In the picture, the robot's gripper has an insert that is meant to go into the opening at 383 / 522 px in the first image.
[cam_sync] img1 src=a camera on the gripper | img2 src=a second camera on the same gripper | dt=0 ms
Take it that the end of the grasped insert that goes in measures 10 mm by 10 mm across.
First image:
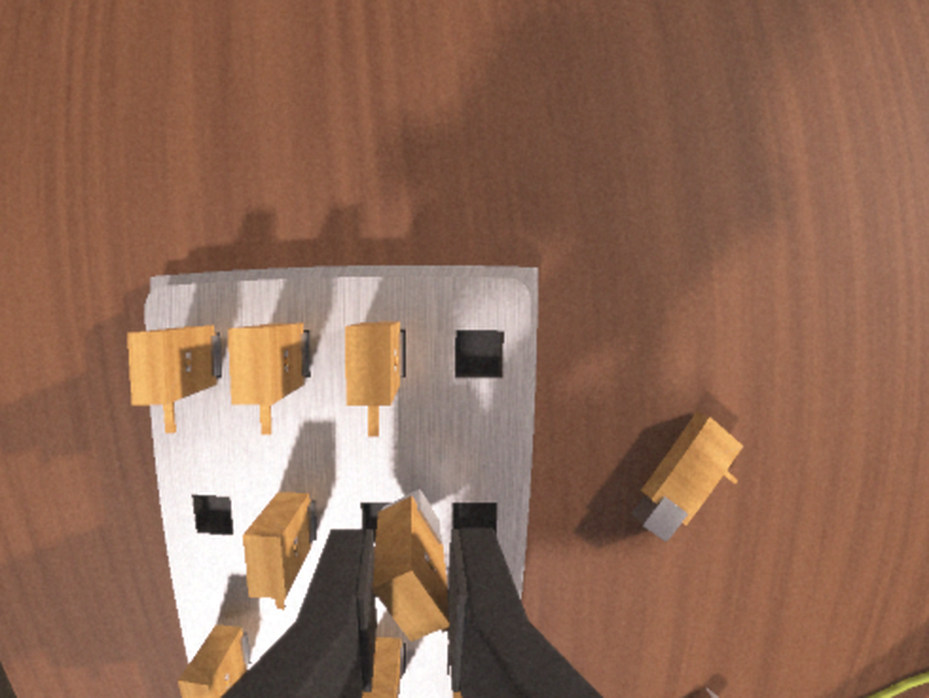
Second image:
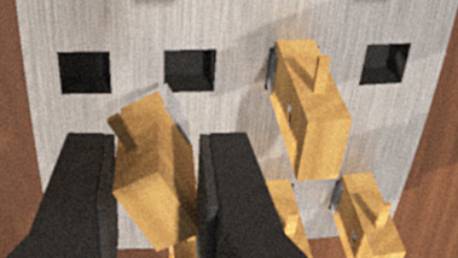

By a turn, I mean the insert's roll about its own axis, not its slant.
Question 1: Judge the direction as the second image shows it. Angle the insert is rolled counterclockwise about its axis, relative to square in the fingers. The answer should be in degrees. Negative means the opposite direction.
29
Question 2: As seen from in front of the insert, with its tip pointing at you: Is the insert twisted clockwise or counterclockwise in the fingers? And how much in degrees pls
29 deg clockwise
